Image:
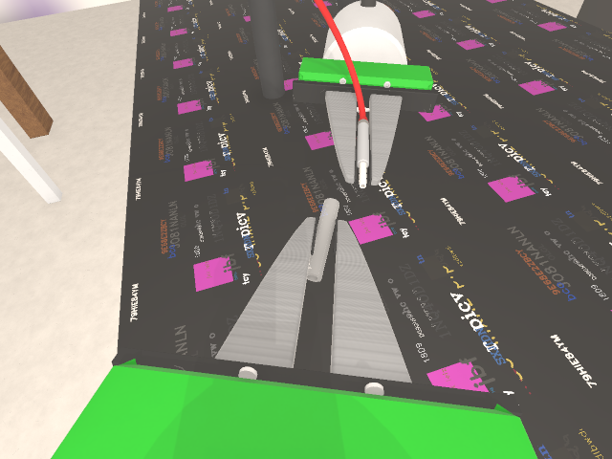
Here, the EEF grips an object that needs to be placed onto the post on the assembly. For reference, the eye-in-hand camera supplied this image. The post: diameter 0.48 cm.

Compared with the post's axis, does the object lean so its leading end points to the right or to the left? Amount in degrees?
8 deg right

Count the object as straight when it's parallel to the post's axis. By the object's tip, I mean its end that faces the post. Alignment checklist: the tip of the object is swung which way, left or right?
right

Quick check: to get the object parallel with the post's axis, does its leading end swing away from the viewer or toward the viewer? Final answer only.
Away

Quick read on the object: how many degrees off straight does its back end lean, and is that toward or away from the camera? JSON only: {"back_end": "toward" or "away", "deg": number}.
{"back_end": "away", "deg": 9}
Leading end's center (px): (332, 202)
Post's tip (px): (362, 186)
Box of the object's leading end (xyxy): [324, 197, 339, 207]
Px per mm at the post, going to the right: 1.7
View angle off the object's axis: 53 deg
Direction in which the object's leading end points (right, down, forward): [0.24, -0.82, 0.53]
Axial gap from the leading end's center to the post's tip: 15.8 mm
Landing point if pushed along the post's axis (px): (333, 184)
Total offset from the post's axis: 16.9 mm
